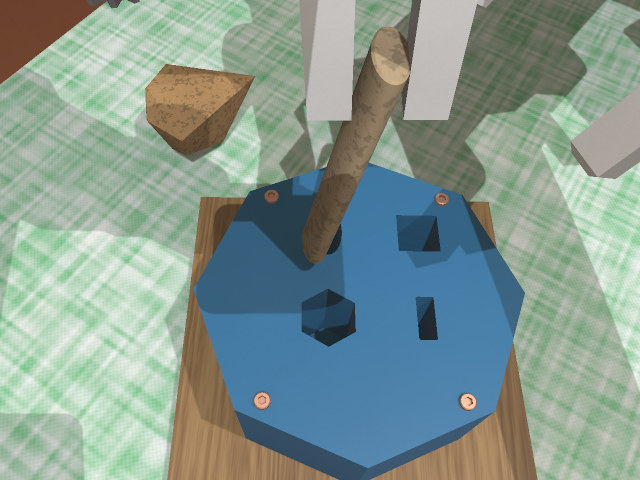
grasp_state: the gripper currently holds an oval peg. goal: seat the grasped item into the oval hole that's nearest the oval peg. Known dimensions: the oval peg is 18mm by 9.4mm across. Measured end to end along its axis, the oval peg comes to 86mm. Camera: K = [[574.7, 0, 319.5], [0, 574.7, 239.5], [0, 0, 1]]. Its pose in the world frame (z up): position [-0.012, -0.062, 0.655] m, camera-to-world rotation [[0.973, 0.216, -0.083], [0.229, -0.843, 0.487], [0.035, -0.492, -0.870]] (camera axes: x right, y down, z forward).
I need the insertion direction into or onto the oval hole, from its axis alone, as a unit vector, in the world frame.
[0.00, 0.00, -1.00]

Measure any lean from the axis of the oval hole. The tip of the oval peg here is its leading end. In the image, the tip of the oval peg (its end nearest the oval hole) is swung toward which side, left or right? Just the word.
left

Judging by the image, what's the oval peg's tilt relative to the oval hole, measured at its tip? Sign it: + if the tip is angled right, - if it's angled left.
-10°

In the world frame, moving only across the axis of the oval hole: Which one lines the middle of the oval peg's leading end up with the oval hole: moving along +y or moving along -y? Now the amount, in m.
+y, 0.0102 m

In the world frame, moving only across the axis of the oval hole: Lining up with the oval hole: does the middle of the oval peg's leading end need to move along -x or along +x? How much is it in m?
+x, 0.0026 m

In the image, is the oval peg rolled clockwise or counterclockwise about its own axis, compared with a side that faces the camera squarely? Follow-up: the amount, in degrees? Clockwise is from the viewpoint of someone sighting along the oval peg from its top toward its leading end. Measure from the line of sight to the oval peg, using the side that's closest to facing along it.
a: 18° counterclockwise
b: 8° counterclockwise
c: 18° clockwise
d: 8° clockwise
a

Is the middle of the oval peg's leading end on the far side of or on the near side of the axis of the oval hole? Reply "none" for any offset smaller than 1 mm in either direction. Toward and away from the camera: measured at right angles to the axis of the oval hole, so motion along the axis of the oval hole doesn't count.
Near side

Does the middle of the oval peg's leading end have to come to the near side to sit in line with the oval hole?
No

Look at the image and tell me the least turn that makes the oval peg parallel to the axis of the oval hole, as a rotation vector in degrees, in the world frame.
[2, -10, 0]
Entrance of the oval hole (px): (327, 231)
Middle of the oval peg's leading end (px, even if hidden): (314, 241)
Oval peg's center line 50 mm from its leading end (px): (350, 154)
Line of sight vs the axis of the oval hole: 30°
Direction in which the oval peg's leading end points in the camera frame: [-0.20, 0.48, 0.85]
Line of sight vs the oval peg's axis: 31°
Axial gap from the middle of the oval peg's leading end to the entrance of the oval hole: 0.0089 m
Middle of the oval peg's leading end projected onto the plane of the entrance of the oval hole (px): (314, 253)
